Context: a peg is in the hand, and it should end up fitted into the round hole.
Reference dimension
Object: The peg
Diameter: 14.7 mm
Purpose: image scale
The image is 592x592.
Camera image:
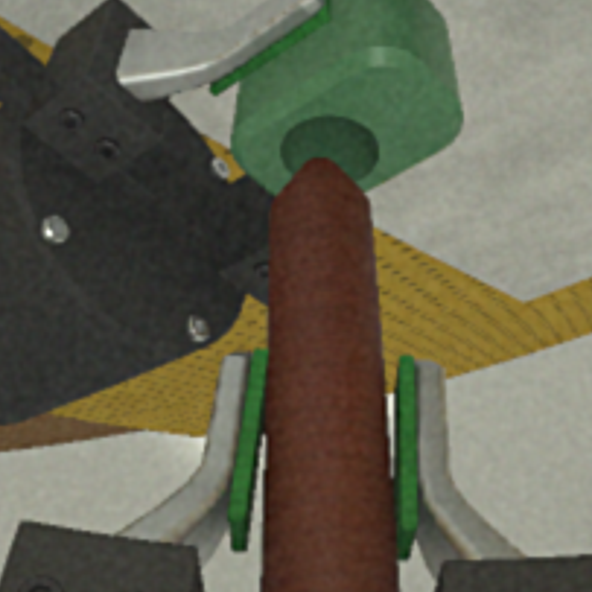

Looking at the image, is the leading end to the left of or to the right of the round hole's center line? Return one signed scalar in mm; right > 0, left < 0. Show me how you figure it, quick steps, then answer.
Leading end at (319, 169), round hole at (329, 152)
Gap along the axis ≈ 0.7 mm
Pushed straight in, it lands at (319, 165)
Its miss has a component of 9.7 px left
Scale that way ≈ 6.55 px/mm
Offset = 9.7 / 6.55 = 1.5 mm
Answer: -1.5

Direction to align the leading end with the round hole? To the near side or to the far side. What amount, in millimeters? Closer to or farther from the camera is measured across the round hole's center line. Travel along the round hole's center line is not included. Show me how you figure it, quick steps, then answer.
Leading end at (319, 169), round hole at (329, 152)
Gap along the axis ≈ 0.7 mm
Pushed straight in, it lands at (319, 165)
Its miss has a component of 13.1 px to the far side
Scale that way ≈ 4.67 px/mm
Offset = 13.1 / 4.67 = 2.8 mm
Answer: Near side, 2.8 mm

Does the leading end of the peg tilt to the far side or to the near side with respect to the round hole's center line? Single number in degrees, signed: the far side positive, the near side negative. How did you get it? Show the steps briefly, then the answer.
If it were straight, the peg would be seen about 45° from end-on
It's seen about 45° from end-on
Its tail end leans 45 - 45 = 0°
Answer: 0
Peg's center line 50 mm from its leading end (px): (327, 470)
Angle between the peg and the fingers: 10°
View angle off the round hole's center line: 44°
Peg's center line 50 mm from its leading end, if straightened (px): (309, 469)
